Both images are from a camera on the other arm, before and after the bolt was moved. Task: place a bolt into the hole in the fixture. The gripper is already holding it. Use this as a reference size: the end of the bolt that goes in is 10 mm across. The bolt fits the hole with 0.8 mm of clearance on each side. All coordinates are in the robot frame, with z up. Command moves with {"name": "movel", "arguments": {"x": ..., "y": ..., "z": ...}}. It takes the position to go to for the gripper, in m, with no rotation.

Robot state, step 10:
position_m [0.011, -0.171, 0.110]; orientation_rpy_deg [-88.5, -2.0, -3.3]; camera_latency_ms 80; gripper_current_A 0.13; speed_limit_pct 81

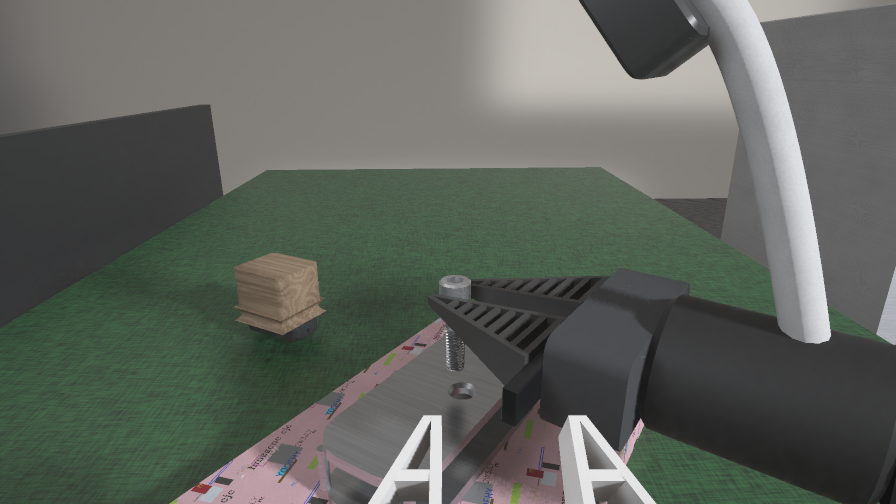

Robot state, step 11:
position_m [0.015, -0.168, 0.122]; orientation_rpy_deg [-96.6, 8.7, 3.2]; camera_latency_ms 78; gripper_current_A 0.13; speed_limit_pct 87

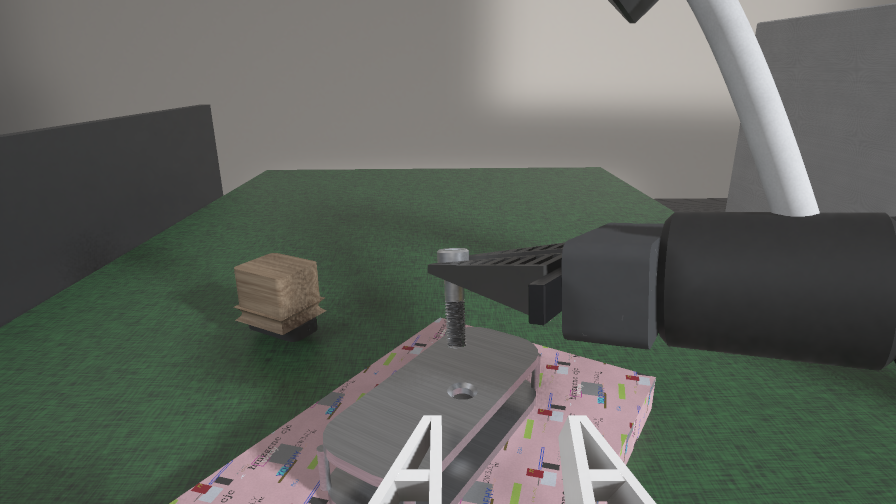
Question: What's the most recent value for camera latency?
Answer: 78 ms

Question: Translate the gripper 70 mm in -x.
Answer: {"name": "movel", "arguments": {"x": -0.055, "y": -0.168, "z": 0.122}}
